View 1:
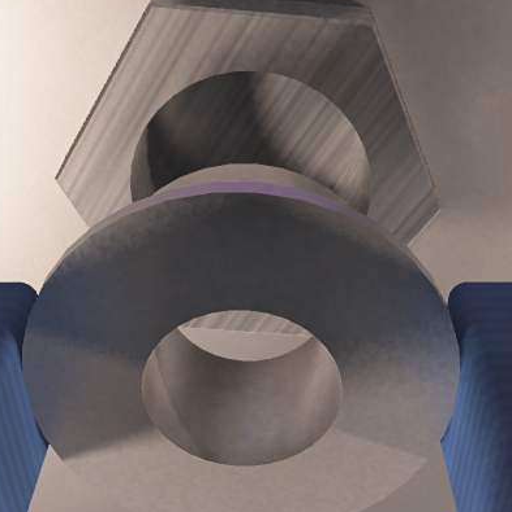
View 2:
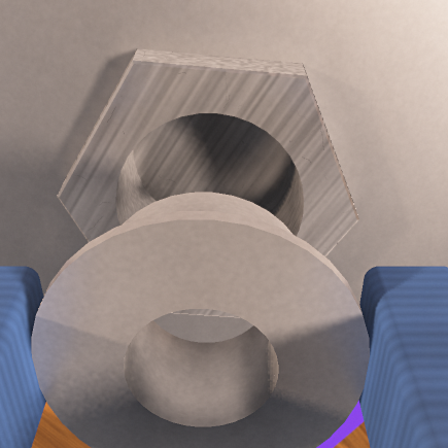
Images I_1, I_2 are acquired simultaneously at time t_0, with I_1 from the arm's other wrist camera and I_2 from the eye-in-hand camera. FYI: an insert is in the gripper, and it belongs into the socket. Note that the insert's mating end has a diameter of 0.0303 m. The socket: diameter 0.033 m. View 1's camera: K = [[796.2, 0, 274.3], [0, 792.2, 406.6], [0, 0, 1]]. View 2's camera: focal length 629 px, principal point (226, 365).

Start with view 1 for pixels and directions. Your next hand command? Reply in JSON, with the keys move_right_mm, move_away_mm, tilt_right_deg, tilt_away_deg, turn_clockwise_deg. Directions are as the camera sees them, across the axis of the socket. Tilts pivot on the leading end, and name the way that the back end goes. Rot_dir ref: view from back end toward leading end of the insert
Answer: {"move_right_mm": -0.2, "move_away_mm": 0.2, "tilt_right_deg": 0, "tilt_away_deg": 0, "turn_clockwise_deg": 0}
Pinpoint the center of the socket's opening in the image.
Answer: (250, 194)
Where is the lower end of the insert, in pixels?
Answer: (247, 293)
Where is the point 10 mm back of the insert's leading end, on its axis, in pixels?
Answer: (244, 344)
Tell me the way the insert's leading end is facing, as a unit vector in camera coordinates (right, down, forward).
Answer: [0.00, -0.64, 0.77]
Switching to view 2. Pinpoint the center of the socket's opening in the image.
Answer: (210, 209)
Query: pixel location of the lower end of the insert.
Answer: (205, 290)
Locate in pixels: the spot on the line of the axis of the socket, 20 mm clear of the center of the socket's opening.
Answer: (207, 268)
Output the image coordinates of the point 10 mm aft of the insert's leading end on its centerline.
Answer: (203, 332)
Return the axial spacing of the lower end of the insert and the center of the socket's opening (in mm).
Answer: 25.9
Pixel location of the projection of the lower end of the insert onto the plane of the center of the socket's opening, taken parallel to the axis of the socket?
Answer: (208, 210)
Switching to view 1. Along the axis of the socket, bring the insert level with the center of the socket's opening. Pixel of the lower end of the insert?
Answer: (252, 193)
